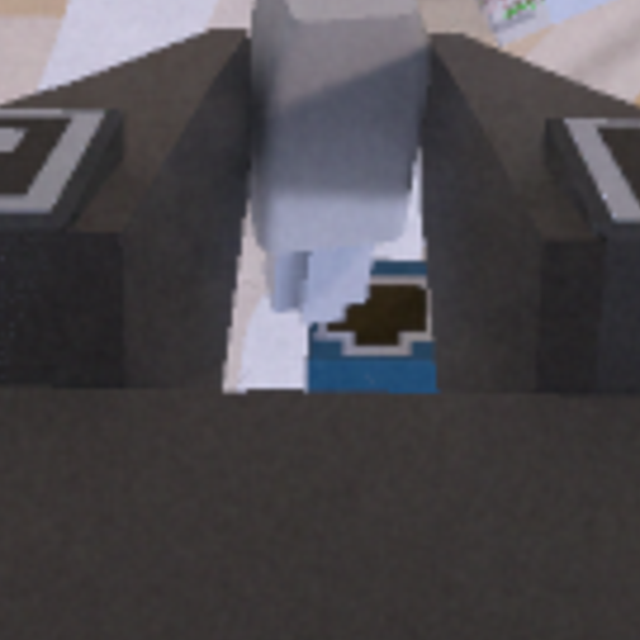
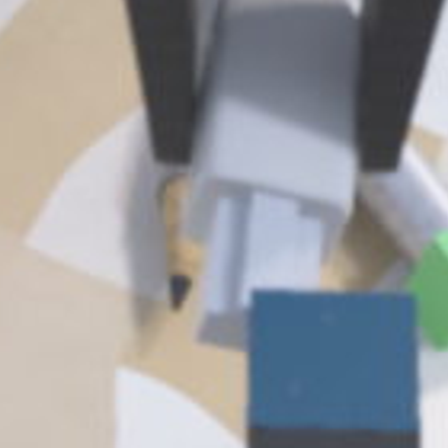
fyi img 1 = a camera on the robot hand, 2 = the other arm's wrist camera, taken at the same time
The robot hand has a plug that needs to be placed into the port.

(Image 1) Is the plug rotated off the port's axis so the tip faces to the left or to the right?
Left

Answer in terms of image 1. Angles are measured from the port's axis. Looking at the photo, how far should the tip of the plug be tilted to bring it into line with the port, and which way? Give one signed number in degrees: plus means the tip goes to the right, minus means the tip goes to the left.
4°

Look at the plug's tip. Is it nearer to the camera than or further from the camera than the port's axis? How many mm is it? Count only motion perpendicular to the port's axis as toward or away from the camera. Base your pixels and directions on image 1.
2 mm further

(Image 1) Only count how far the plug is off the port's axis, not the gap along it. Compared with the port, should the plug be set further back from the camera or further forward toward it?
Further forward

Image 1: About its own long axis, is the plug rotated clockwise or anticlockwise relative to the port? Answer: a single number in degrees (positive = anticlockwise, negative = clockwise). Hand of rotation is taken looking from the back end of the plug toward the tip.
12

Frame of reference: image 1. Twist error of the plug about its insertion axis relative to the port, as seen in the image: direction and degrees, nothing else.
counterclockwise 12°

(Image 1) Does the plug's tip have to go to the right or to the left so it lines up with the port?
Right

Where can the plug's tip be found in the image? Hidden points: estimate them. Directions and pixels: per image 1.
(314, 288)

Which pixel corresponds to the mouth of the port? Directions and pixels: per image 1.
(376, 308)

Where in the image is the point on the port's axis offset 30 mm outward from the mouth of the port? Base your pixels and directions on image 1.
(385, 134)

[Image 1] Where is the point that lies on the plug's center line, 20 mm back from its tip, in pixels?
(326, 176)

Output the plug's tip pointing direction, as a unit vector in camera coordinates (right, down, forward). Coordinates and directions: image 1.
[-0.09, 0.75, 0.66]

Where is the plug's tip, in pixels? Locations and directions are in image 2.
(253, 338)

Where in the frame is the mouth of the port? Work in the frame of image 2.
(327, 332)

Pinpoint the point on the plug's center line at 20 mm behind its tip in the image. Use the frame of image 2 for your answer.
(267, 189)

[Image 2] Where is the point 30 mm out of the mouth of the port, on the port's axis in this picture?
(325, 110)

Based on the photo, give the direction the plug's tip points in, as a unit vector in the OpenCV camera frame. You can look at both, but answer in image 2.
[-0.06, 0.90, -0.43]

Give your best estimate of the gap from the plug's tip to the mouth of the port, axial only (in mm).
1

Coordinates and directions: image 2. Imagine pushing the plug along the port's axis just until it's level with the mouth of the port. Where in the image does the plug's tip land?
(253, 343)

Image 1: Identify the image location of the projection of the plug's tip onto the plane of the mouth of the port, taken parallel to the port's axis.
(314, 290)

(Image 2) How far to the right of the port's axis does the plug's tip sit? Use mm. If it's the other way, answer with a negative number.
-8

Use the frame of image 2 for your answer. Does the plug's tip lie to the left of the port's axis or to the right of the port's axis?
Left
